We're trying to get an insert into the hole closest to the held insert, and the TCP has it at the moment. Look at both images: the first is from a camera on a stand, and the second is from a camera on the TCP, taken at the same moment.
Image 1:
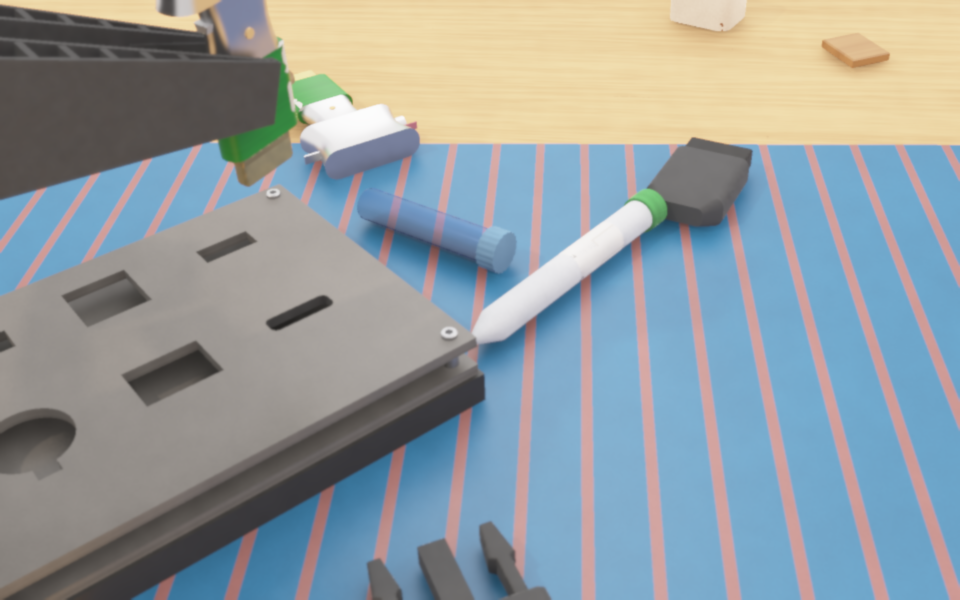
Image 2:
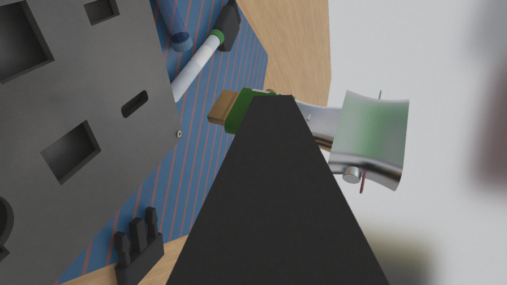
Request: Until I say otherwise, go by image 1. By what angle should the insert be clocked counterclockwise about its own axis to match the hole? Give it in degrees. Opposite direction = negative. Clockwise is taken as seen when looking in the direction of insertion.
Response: -16
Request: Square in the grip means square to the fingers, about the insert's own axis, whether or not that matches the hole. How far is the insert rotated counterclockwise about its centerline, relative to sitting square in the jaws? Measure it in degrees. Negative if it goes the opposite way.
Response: 16
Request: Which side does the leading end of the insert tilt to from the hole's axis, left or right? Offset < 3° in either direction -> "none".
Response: none
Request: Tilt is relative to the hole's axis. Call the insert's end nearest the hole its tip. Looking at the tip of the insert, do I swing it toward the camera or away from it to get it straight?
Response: Toward
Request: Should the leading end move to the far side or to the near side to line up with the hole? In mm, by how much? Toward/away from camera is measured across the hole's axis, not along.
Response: 4.1 mm to the near side
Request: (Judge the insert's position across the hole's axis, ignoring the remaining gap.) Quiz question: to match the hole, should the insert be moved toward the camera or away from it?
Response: Toward it
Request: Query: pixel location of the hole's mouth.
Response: [299, 312]
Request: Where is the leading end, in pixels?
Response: [266, 169]
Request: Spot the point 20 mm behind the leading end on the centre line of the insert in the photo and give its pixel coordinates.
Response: [253, 105]
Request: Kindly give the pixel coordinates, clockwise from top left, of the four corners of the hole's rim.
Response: [262, 321], [324, 293], [336, 303], [274, 332]
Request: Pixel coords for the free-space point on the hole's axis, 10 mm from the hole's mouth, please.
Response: [295, 285]
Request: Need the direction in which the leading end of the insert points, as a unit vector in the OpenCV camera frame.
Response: [0.04, 0.75, 0.66]
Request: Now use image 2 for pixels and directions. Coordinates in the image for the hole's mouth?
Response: [135, 103]
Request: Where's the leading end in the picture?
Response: [216, 105]
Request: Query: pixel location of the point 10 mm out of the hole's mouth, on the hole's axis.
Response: [151, 105]
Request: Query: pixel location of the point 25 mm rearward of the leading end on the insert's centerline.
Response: [267, 115]
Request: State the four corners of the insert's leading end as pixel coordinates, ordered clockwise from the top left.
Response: [222, 89], [224, 95], [208, 122], [206, 116]
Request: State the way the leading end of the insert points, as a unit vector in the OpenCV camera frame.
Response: [-0.93, -0.21, 0.30]
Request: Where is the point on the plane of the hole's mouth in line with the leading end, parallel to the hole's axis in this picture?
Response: [132, 95]
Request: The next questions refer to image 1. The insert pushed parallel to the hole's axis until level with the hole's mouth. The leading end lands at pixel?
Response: [290, 305]
